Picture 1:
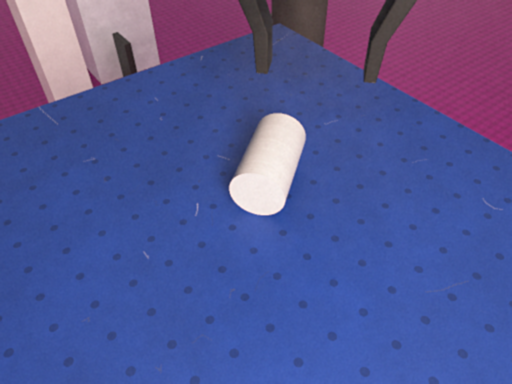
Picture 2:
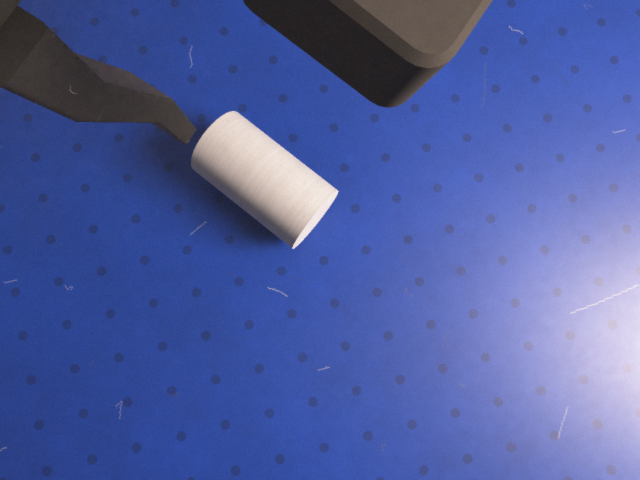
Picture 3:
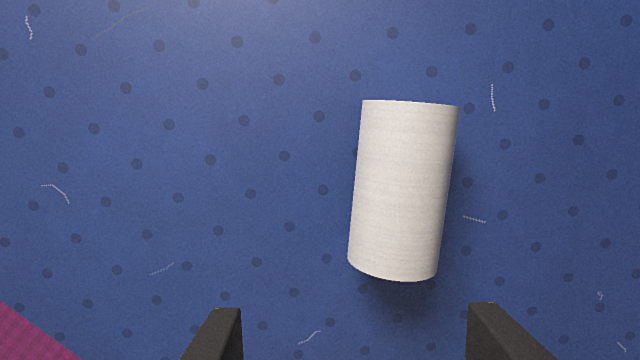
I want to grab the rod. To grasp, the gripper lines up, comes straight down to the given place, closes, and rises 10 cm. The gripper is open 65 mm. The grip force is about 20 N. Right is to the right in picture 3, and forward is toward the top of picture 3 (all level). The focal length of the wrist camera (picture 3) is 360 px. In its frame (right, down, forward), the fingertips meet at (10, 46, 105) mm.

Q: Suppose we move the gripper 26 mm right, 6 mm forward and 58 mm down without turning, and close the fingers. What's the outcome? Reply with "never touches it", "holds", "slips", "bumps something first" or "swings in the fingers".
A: holds

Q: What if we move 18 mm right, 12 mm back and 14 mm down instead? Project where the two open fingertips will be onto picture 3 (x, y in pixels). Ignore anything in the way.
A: (304, 348) and (499, 344)

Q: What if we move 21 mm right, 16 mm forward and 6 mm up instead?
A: (313, 301) and (557, 296)
